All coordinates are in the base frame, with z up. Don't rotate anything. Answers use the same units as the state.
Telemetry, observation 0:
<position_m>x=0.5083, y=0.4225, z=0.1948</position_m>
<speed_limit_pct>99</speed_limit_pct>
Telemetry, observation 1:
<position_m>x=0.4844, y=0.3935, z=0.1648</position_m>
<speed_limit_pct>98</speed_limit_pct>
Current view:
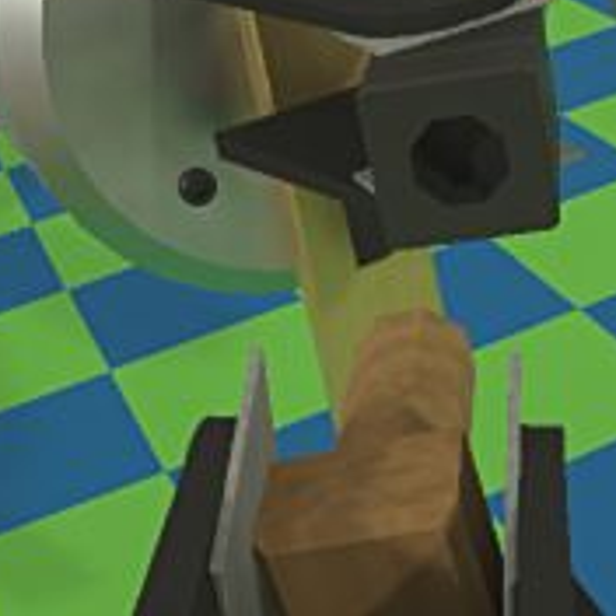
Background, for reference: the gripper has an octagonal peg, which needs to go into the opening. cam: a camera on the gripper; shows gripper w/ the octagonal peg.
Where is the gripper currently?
x=0.4844, y=0.3935, z=0.1648
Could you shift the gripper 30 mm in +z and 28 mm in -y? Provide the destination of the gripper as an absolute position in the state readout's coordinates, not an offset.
x=0.4844, y=0.3655, z=0.1948
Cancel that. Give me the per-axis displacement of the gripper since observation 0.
x=-0.0239, y=-0.0290, z=-0.0300
